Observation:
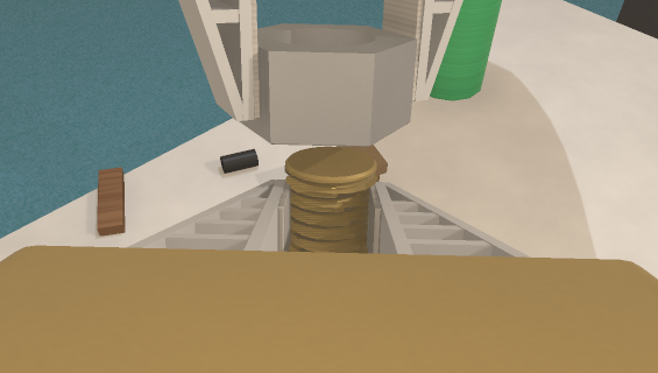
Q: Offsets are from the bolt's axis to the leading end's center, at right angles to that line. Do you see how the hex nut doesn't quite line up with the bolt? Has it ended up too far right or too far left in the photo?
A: It's ended up too far left.
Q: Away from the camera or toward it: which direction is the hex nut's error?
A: Away from the camera.
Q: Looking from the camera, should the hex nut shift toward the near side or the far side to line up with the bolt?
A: Near side
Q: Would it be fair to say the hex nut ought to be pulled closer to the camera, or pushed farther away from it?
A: pulled
